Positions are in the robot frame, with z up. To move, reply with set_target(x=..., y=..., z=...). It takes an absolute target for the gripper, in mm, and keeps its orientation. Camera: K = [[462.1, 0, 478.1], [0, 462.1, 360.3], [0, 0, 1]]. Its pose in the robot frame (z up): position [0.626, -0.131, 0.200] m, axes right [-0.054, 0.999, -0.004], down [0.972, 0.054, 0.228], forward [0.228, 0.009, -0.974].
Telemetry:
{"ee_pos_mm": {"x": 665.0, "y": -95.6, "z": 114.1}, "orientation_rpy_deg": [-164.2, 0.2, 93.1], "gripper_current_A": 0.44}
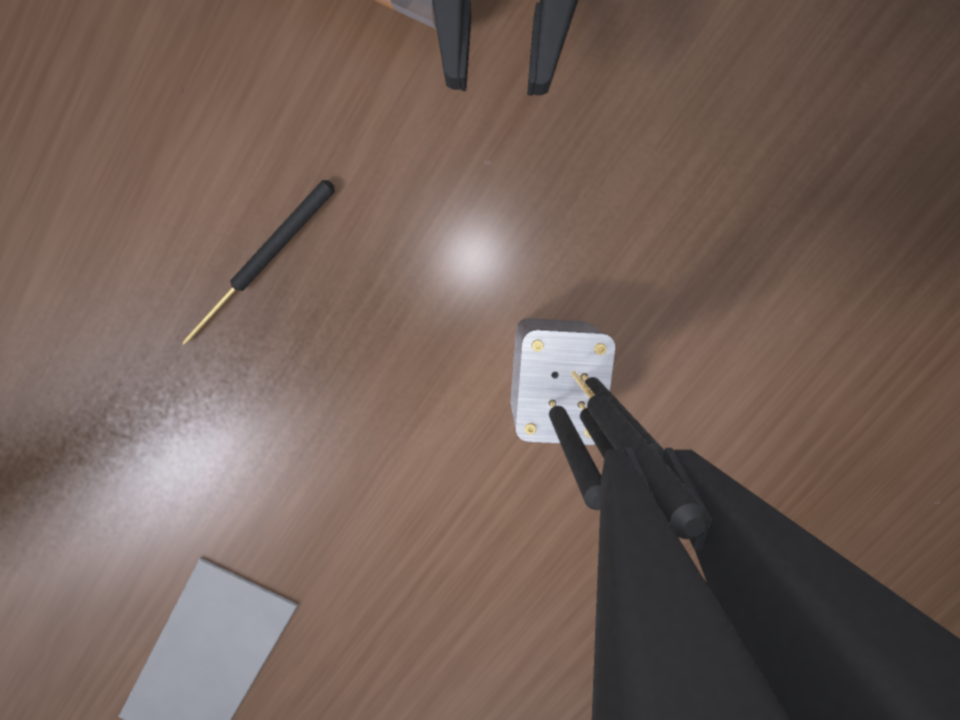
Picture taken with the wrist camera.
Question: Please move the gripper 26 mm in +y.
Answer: set_target(x=665.0, y=-69.6, z=114.1)

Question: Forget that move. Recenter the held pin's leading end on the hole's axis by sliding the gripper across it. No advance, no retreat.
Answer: set_target(x=668.4, y=-100.4, z=114.1)

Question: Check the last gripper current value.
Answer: 0.44 A
